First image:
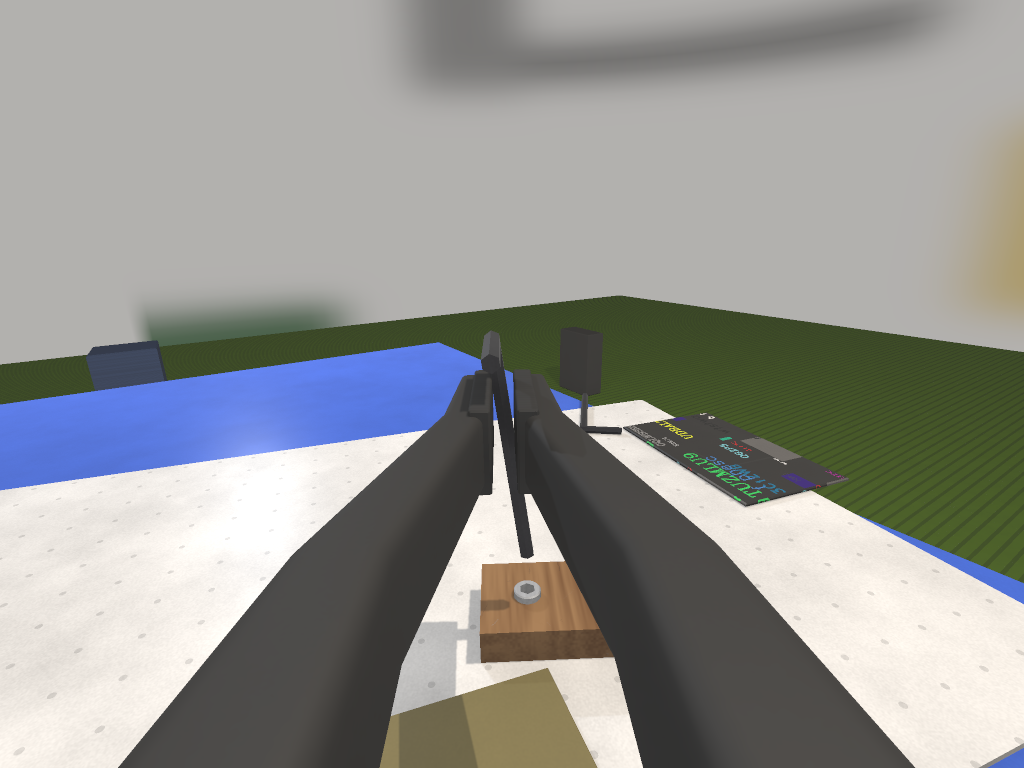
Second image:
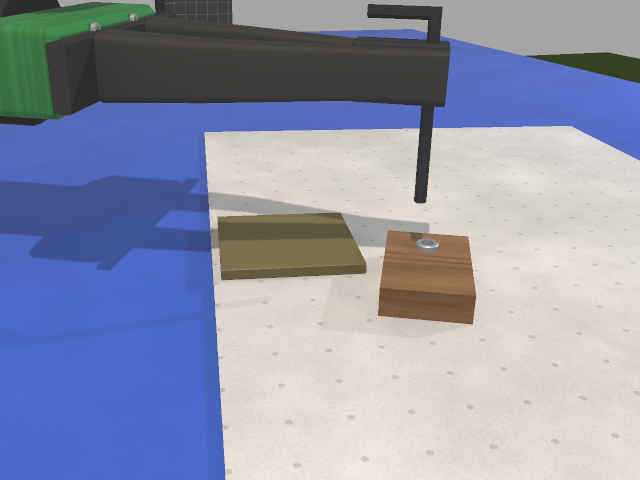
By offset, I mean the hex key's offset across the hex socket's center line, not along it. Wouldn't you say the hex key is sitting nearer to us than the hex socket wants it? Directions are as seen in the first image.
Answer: Yes
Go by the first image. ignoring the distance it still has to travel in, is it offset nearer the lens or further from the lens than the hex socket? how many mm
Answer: nearer the lens, 4 mm
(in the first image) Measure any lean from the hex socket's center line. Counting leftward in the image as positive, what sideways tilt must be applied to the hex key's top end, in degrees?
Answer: -8°
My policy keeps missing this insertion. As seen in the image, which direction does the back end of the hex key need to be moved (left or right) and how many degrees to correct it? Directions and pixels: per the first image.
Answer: Right, 8 degrees
